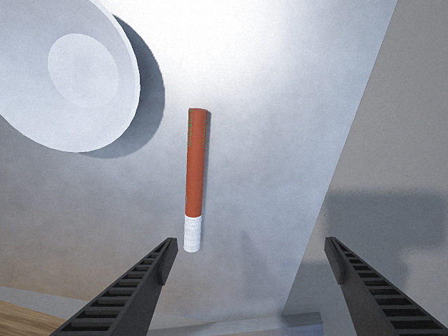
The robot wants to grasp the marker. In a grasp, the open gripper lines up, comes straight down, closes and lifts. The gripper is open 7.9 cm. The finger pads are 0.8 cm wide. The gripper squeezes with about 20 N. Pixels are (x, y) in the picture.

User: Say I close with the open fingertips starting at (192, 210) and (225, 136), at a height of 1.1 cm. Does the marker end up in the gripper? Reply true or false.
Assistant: false
